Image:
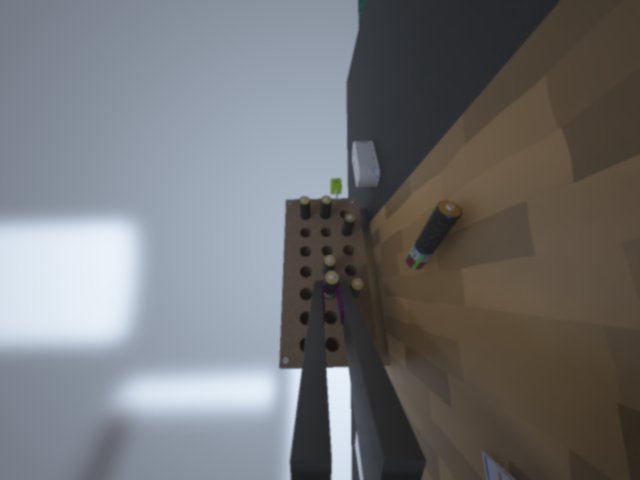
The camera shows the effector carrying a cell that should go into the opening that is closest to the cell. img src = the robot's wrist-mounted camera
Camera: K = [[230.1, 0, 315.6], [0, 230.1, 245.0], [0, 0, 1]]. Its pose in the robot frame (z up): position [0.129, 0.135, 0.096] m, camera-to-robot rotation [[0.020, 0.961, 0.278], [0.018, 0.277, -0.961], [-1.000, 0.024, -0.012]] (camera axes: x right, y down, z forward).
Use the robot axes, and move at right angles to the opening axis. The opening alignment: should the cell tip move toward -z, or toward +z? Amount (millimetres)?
-z, 1 mm
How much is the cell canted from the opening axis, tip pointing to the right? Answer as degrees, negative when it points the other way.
0
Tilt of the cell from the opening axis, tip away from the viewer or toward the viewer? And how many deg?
0°
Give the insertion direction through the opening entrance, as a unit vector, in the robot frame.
[0.68, -0.73, 0.00]
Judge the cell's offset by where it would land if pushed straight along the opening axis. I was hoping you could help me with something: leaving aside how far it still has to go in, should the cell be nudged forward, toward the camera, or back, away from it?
back
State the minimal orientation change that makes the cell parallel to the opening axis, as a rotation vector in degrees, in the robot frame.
[0, 0, 0]
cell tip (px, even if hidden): x=328, y=293
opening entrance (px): x=329, y=293
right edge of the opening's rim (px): x=335, y=294
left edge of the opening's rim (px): x=323, y=291
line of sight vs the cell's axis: 15°
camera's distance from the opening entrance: 20.9 cm
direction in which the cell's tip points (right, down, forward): [0.00, 0.45, 0.89]
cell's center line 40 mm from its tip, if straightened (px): x=331, y=279
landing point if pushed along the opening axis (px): x=328, y=294
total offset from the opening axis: 2 mm
